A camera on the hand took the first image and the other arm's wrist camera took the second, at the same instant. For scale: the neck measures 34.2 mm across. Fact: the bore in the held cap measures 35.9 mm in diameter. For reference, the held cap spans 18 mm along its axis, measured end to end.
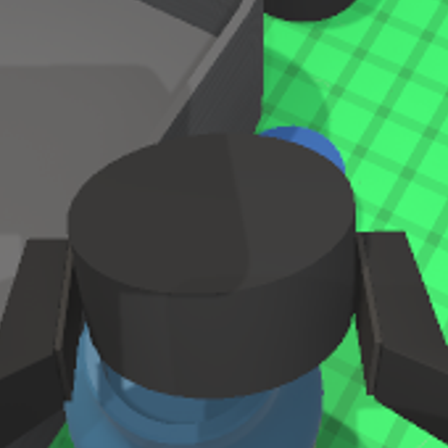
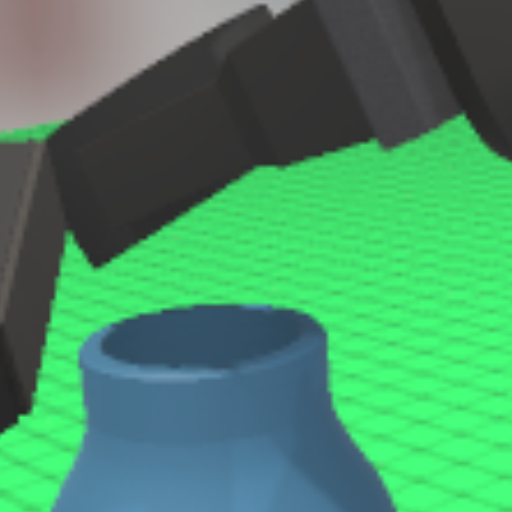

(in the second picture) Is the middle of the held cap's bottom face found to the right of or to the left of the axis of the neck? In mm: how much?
3 mm right
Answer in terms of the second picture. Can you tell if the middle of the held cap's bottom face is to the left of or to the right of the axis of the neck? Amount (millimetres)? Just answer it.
3 mm right
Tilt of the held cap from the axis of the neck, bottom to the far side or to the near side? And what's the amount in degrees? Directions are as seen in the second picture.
10.8 degrees to the near side
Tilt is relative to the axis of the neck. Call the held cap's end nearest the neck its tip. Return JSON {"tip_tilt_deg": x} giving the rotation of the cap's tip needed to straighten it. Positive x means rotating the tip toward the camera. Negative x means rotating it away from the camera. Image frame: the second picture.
{"tip_tilt_deg": -10.8}
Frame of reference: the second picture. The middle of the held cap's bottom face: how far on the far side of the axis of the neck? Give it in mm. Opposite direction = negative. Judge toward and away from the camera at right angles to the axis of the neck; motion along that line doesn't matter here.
6
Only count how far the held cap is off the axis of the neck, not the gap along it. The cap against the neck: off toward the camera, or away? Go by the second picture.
away
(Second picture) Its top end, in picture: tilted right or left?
left
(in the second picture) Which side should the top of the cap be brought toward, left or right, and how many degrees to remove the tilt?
Right, 28.0°
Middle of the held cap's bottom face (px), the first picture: [219, 306]
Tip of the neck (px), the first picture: [182, 342]
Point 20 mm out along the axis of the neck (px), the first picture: [172, 299]
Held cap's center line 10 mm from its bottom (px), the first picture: [214, 252]
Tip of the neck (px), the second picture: [201, 336]
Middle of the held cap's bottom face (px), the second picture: [214, 192]
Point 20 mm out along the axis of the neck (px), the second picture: [189, 192]
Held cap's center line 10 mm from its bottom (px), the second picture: [175, 131]
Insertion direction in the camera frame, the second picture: [0.05, 0.97, 0.22]
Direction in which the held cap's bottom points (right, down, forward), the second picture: [0.53, 0.84, 0.10]
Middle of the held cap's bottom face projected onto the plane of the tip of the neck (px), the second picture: [225, 322]
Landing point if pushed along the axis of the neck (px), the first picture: [223, 346]
